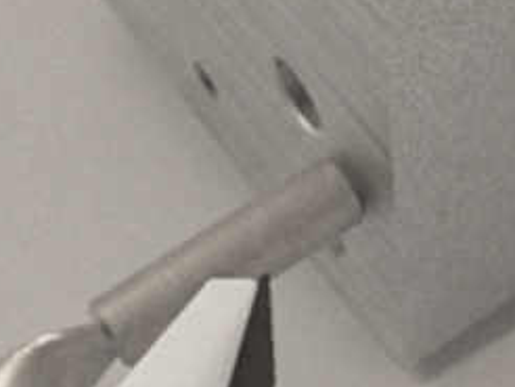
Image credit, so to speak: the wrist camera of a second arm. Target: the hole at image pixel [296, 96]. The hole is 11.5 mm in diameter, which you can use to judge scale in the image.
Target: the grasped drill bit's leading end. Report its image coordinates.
[347, 185]
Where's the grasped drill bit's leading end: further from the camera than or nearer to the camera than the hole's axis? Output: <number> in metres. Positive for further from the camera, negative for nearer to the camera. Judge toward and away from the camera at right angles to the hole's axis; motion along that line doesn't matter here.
0.001
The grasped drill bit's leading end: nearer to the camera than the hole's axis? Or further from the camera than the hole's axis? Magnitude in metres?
0.001 m further
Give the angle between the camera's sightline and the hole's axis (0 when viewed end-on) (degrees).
75
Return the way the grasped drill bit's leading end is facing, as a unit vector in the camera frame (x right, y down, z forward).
[0.80, -0.55, 0.22]
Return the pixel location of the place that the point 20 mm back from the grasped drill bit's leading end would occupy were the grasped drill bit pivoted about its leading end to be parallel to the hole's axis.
[226, 261]
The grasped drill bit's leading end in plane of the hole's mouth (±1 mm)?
yes
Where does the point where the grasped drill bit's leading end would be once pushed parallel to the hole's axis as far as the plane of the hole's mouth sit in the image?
[348, 184]
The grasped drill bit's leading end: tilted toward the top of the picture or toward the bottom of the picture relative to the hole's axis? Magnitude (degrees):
0 degrees
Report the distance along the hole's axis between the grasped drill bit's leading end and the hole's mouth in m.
0.000 m
